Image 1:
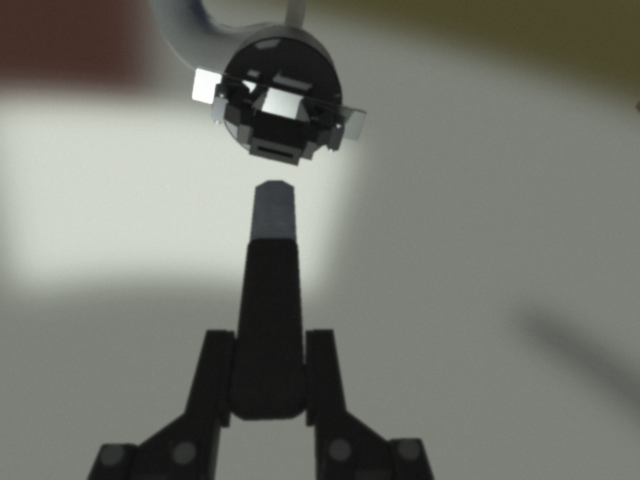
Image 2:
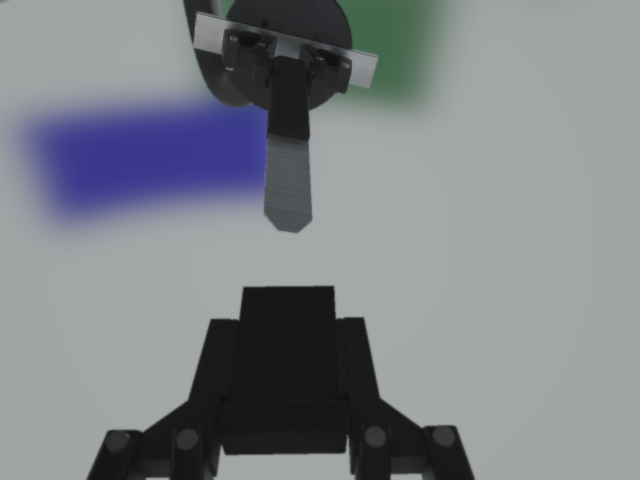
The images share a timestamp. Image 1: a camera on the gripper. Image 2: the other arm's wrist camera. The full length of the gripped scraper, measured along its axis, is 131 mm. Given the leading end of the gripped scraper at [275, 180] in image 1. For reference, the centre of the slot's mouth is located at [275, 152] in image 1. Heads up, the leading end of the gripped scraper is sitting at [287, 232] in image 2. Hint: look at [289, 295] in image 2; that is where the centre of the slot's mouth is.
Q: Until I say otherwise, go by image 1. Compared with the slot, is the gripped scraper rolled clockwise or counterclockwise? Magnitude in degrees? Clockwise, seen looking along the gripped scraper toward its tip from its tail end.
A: 14° counterclockwise
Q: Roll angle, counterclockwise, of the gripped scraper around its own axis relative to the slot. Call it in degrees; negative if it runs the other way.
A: 14
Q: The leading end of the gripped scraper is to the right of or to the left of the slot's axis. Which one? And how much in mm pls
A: 1.3 mm right
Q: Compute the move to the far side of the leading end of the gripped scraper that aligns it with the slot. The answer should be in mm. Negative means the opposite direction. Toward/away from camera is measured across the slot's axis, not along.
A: -2.5
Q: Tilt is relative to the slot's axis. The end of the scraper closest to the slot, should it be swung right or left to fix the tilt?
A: It should be swung right.
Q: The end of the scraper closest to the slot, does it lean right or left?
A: It leans left.
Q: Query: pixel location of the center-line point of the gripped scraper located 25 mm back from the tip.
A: [274, 205]
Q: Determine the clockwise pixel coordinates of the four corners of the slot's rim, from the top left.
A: [258, 145], [293, 154], [292, 158], [257, 149]
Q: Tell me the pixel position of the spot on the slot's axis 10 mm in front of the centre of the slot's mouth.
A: [274, 159]
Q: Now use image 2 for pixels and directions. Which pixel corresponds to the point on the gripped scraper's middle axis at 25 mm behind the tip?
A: [288, 187]
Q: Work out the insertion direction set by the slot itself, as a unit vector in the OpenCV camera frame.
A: [0.02, 0.70, -0.72]
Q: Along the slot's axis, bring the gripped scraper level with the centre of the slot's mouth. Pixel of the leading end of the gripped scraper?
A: [284, 300]
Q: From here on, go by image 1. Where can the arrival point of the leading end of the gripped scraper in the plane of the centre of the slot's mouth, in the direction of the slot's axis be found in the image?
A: [277, 156]
